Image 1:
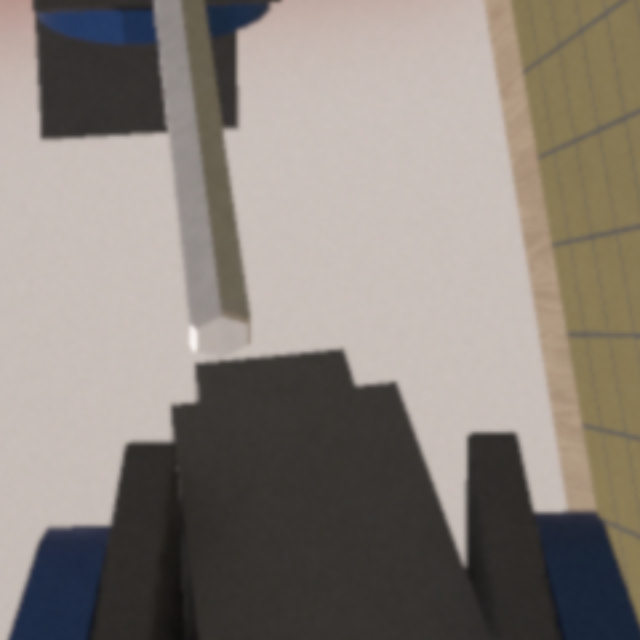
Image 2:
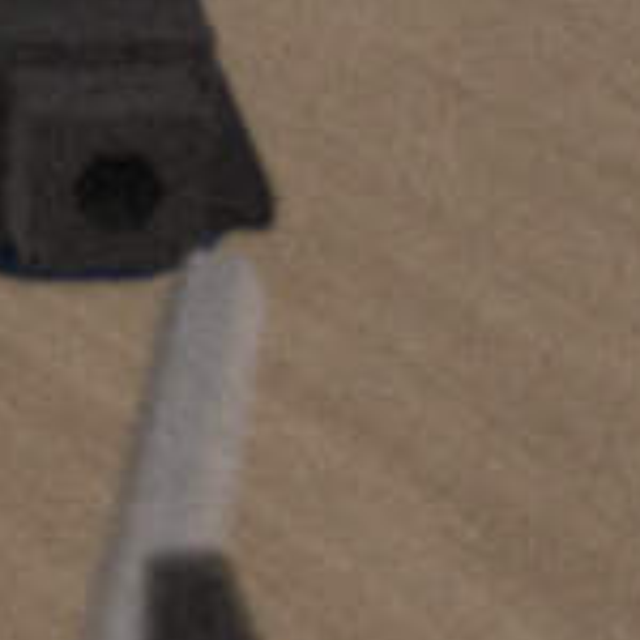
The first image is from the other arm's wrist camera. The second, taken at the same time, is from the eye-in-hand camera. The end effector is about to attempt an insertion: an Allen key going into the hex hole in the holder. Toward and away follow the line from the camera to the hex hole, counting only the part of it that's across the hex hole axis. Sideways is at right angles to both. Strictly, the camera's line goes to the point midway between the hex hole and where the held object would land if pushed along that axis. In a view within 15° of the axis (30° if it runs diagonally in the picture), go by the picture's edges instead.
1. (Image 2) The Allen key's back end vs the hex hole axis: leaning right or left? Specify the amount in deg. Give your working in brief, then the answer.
Leading end at (217, 289)
10 mm back along its center line: (191, 410)
If it were straight, that would be at (277, 414)
The difference has a component of 76.2 px left
At about 27.68 px/mm, that's 76.2 / 27.68 = 2.8 mm
Its back end leans asin(2.8 / 10) = 16° that way, so its leading end points right
=> Left, 16°
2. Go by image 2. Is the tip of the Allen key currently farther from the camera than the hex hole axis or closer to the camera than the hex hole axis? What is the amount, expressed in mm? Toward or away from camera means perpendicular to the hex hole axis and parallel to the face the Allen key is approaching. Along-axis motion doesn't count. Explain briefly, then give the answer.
Image 2: leading end at (217, 289), hex hole at (117, 193)
Image 1: leading end at (221, 337), hex hole at (271, 427)
Let g be the gap along the axis, d the offset away from image 2's camera, and s the offset to the right in image 2
s ≈ 2.1 mm
In image 2 it looks 5.0 mm out along the axis: 0.45 g + 0.89 d - 0.02 s = 5.0
In image 1 it looks 5.4 mm out along the axis: 0.54 g - 0.48 d - 0.69 s = 5.4
Solving: g = 12.2 mm, d = -0.5 mm
=> Closer, 0.5 mm
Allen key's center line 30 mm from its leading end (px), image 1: (181, 22)
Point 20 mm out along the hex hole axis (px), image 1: (231, 246)
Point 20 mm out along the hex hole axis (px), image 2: (216, 419)
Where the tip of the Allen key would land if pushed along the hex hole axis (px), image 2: (156, 163)
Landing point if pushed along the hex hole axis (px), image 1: (244, 459)
